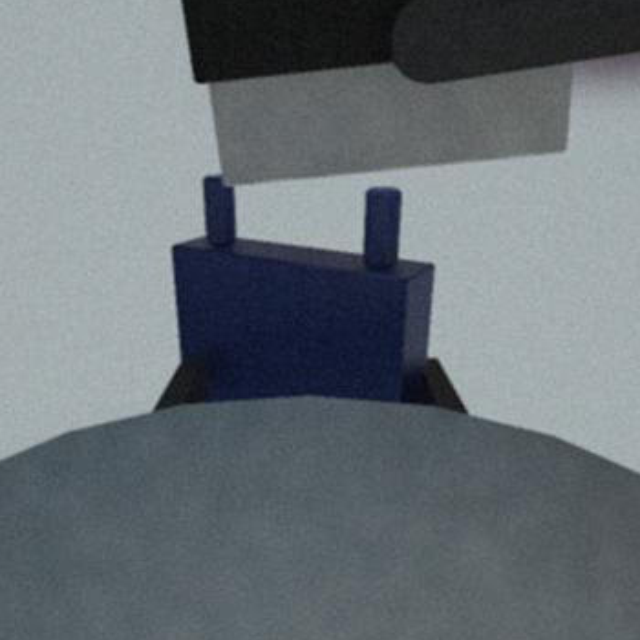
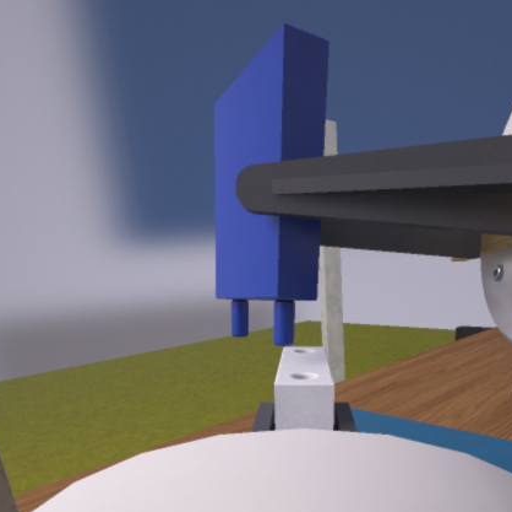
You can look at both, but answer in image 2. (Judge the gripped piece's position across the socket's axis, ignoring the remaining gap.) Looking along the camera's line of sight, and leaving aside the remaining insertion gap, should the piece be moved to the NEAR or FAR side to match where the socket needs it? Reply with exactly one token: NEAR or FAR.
NEAR
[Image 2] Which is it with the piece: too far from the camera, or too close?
Too far from the camera, 14.3 mm.
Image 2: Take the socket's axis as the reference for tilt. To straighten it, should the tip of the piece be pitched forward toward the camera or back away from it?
The tip should be pitched back away from the camera.
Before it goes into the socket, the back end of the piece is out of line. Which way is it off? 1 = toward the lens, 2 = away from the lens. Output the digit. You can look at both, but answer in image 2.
2
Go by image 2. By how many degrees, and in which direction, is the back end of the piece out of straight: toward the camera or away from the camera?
5°, away from the camera
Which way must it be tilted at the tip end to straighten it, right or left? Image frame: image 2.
right
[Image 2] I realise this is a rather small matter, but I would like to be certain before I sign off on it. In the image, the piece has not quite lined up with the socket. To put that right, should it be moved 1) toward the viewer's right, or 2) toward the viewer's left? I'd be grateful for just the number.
1
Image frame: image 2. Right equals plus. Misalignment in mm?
-12.6 mm
